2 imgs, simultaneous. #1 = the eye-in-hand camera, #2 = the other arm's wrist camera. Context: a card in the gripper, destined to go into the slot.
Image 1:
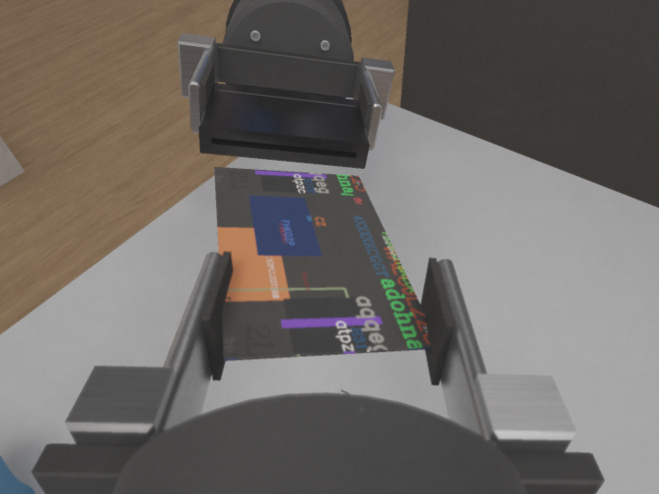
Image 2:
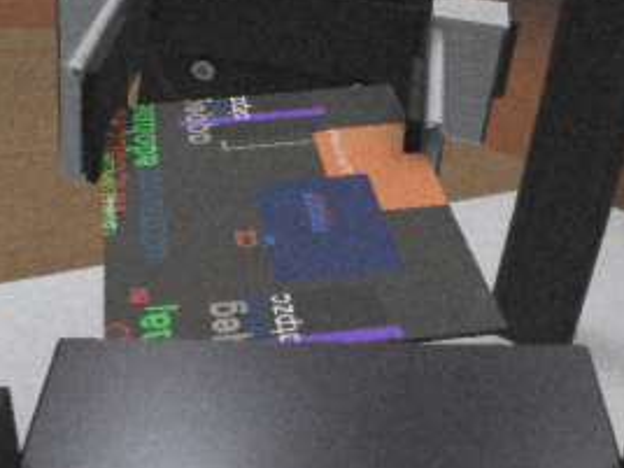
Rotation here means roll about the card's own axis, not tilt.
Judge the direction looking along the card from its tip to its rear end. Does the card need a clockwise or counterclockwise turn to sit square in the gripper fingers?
Clockwise

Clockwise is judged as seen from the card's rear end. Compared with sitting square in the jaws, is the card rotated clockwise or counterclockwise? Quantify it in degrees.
Clockwise, 9°
